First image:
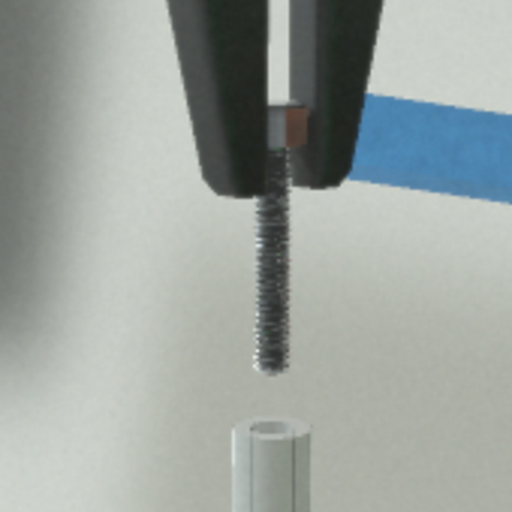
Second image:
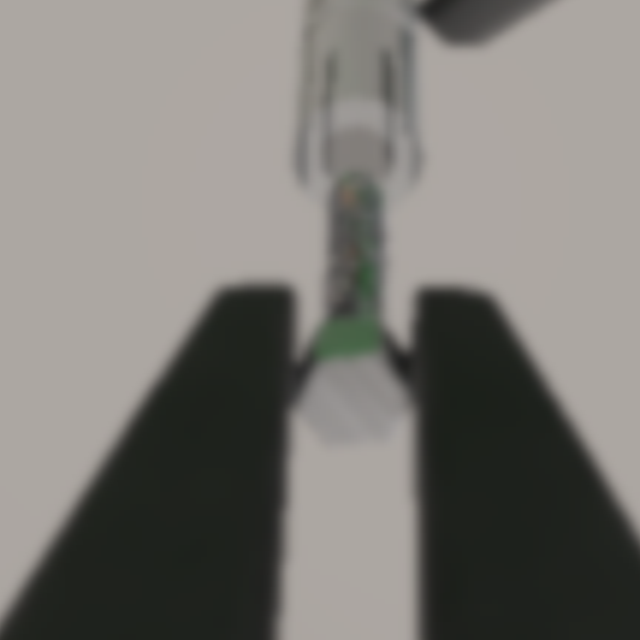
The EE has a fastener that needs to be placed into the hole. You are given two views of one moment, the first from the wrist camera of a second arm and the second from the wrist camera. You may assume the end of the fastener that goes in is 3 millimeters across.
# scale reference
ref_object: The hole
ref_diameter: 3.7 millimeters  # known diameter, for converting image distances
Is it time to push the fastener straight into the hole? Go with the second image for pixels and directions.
Yes. It's lined up and straight, so slide it straight in.
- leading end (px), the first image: (272, 370)
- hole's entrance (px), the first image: (271, 427)
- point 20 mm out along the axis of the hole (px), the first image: (272, 179)
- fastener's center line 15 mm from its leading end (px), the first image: (272, 180)
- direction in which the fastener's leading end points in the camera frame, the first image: [0.00, 0.91, 0.41]
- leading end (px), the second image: (357, 198)
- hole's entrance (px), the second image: (357, 159)
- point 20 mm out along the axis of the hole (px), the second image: (354, 340)
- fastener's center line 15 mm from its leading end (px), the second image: (354, 338)
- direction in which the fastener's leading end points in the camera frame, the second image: [0.01, -0.41, 0.91]
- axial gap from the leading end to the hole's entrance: 4.9 mm
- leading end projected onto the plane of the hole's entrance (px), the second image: (357, 159)
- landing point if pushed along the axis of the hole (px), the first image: (271, 427)
